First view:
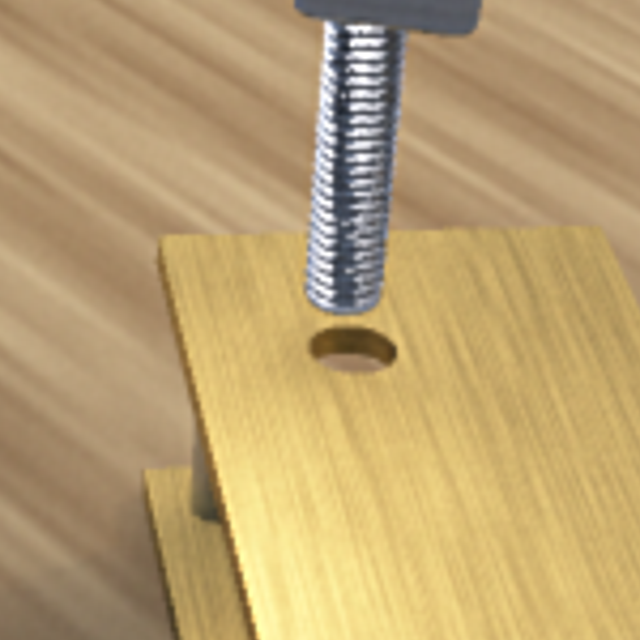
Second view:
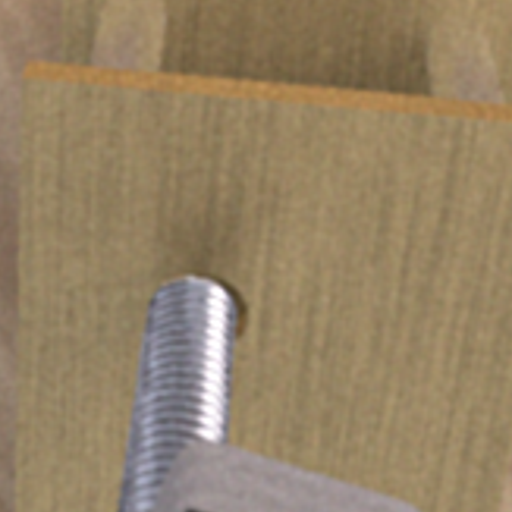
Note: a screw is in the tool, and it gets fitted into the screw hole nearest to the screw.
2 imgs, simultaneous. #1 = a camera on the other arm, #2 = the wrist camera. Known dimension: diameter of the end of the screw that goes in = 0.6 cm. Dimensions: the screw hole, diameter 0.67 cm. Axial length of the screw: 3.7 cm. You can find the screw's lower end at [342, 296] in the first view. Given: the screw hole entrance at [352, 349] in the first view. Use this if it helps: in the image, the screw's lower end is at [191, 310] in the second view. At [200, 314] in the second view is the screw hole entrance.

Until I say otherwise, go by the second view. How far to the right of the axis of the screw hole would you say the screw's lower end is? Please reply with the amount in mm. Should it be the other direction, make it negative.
-0.6

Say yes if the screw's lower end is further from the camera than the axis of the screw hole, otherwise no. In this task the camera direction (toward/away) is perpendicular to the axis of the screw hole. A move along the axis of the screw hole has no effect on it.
No

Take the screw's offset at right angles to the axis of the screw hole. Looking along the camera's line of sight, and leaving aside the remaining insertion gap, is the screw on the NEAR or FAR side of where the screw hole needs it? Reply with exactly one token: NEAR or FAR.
NEAR
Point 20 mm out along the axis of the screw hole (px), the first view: [375, 116]
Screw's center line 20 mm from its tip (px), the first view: [363, 64]
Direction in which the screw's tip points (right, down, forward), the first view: [-0.08, 0.84, 0.53]
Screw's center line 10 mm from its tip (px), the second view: [181, 407]
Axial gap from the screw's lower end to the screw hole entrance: 3.2 mm
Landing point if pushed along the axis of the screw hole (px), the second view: [194, 284]
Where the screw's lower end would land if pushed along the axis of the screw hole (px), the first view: [339, 331]
